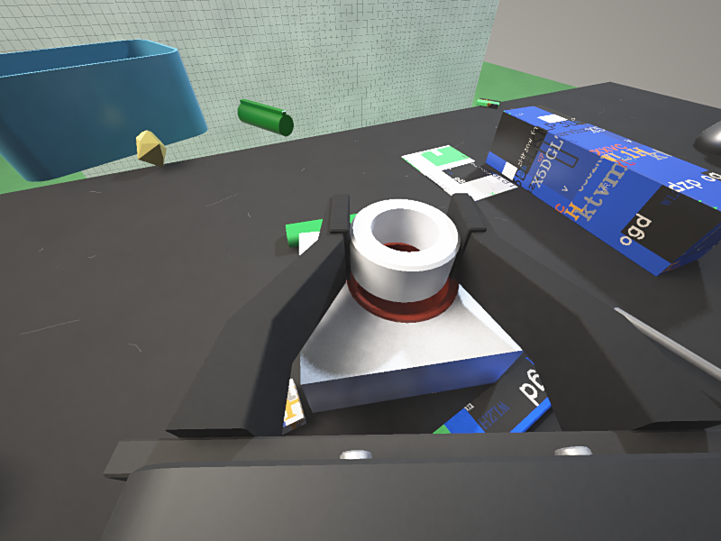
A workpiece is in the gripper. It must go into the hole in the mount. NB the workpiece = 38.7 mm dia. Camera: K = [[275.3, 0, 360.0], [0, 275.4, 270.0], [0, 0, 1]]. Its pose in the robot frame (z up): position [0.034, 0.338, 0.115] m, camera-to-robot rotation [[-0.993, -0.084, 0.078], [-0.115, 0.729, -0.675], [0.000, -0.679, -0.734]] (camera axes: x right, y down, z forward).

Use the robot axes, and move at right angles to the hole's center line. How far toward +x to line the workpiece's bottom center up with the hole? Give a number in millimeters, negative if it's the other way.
-1.9
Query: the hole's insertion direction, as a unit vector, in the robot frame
[0.00, 0.00, -1.00]
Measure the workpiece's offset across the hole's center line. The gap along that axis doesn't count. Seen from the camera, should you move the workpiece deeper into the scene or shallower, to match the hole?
Deeper
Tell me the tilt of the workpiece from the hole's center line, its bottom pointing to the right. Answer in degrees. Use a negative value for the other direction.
-1
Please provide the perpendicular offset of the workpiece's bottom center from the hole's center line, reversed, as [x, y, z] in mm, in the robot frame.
[-1.9, -1.0, 0.0]
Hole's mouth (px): x=401, y=272
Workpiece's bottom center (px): x=398, y=262
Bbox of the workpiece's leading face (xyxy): [349, 231, 448, 302]
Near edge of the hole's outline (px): x=396, y=310
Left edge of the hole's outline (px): x=356, y=265
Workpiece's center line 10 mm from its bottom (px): x=402, y=243
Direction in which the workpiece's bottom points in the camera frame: [-0.02, 0.68, 0.73]
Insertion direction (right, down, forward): [0.00, 0.68, 0.73]
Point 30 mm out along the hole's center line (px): x=411, y=211
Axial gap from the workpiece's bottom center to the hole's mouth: 6.5 mm
